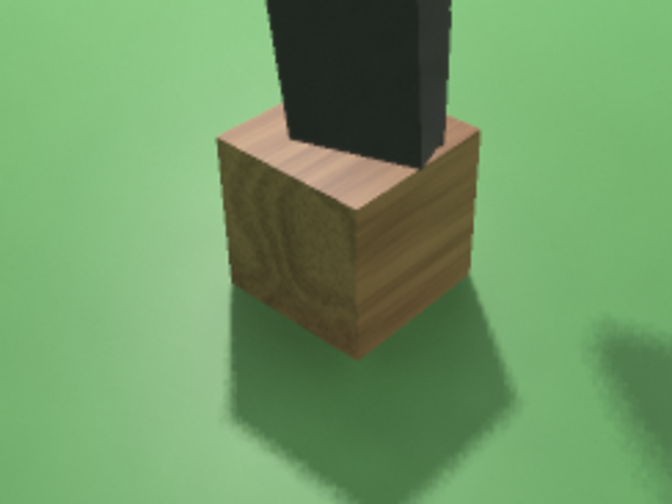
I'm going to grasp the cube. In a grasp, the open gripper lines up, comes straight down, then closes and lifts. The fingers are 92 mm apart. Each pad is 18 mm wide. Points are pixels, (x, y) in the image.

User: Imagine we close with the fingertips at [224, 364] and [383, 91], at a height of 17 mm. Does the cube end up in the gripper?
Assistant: Yes
